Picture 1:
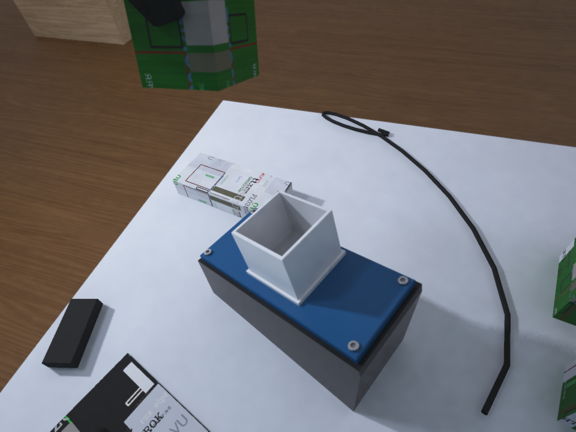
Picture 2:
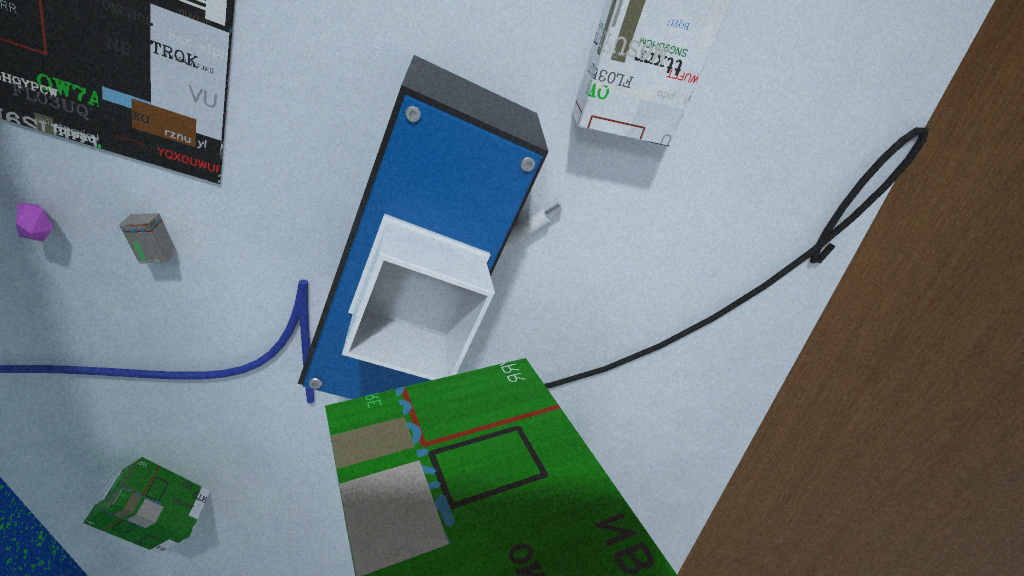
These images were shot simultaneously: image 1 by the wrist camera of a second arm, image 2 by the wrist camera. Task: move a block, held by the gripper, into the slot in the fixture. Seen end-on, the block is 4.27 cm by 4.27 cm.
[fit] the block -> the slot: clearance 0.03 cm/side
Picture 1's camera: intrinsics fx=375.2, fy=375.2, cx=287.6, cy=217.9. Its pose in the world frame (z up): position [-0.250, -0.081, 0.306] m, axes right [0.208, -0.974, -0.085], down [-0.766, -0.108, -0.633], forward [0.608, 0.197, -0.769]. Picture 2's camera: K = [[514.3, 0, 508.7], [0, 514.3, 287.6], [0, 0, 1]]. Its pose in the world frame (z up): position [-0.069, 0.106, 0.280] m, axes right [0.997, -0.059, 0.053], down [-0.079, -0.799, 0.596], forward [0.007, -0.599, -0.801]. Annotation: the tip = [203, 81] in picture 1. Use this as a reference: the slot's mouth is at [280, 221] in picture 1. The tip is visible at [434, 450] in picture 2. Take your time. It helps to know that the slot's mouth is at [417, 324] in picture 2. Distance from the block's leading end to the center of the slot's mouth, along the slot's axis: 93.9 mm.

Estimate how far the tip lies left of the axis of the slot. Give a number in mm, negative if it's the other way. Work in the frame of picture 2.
-4.9

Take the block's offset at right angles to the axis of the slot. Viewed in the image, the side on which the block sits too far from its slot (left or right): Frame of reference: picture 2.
Right

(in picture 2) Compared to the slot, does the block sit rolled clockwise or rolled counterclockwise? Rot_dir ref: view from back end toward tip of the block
Counterclockwise

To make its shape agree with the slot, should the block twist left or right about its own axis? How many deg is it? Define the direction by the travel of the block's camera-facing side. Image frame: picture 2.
Right, 23°

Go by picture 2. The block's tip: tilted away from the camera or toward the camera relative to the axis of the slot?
Toward

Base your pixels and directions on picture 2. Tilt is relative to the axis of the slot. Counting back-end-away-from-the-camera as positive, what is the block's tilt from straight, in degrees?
7 degrees

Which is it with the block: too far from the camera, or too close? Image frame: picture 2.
Too close to the camera, 18.9 mm.

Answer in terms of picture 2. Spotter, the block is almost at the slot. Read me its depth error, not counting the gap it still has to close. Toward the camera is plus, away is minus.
+18.9 mm

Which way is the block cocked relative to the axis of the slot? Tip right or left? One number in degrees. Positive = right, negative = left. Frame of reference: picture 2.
-16

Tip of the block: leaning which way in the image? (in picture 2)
Left
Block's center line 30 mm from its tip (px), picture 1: [194, 14]
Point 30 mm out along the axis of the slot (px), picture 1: [267, 185]
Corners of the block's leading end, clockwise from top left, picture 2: [324, 405], [525, 357], [513, 482], [348, 537]
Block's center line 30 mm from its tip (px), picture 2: [481, 571]
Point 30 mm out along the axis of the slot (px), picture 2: [416, 365]
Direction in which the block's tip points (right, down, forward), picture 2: [-0.40, -0.51, 0.76]
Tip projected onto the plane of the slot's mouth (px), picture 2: [430, 282]
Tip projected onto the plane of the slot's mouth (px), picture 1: [258, 213]

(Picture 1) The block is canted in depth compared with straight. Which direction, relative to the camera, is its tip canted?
Toward the camera

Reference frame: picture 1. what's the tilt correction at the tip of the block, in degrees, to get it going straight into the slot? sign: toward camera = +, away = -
-9°

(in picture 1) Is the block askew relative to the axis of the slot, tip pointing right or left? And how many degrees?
Left, 15°

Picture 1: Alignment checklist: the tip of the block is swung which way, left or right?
left
